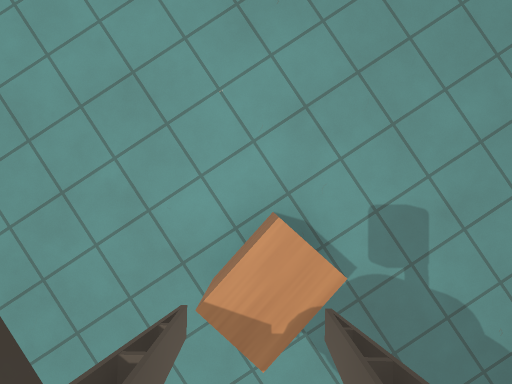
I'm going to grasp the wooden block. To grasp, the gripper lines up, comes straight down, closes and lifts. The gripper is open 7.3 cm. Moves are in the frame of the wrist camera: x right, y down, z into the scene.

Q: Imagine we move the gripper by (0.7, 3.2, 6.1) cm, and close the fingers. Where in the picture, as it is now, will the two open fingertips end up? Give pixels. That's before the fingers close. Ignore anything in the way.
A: (215, 328) and (315, 330)

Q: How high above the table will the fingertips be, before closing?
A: 1.9 cm

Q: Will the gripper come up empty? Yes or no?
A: Yes

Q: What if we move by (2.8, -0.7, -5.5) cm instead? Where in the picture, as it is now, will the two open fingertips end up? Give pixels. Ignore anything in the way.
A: (231, 372) and (446, 377)

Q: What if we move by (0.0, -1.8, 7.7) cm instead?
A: (209, 255) and (302, 257)

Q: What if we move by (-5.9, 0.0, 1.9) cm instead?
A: (94, 307) and (217, 310)

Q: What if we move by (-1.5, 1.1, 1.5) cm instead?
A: (167, 328) and (293, 331)
